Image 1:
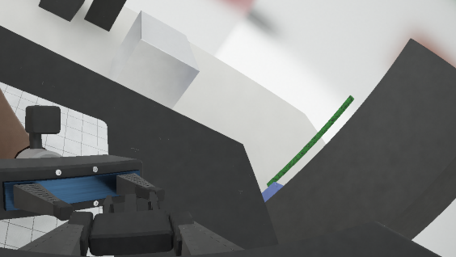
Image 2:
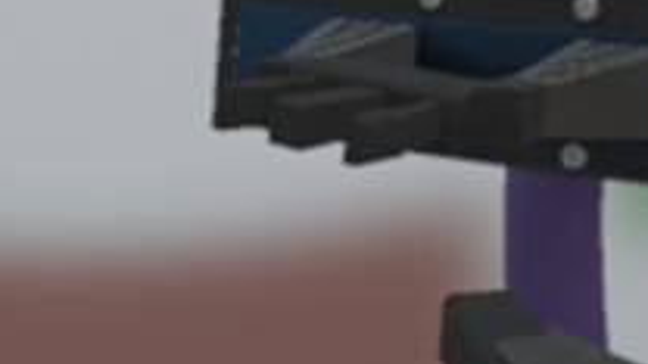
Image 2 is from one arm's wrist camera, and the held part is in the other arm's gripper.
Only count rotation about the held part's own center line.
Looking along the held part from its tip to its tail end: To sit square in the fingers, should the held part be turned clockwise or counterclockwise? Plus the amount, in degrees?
Counterclockwise, 5°

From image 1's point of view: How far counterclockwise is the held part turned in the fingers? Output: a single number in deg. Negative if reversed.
+5

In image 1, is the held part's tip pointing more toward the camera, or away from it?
Away

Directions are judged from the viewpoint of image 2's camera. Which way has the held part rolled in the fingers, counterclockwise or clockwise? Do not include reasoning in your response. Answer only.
Clockwise
